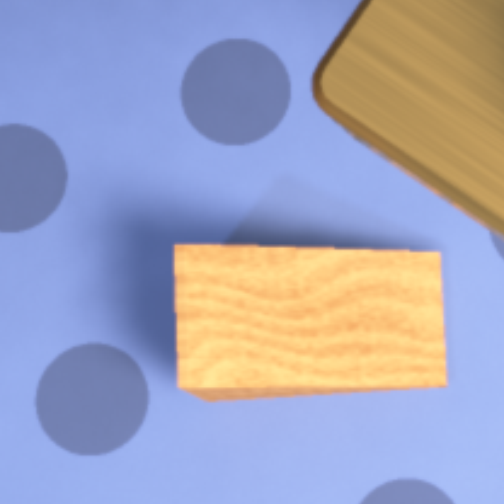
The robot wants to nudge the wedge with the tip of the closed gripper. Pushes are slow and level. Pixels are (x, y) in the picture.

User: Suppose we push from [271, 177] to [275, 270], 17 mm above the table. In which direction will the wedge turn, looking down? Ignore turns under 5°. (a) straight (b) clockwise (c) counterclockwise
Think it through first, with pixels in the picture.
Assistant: In the picture, it goes mostly down.
The center of mass is at [284, 323]. Projected to the push's height, it's at [280, 319].
The push's line passes through the center of mass.
Pushing down, through the center of mass, slides it with almost no turn.
Answer: a
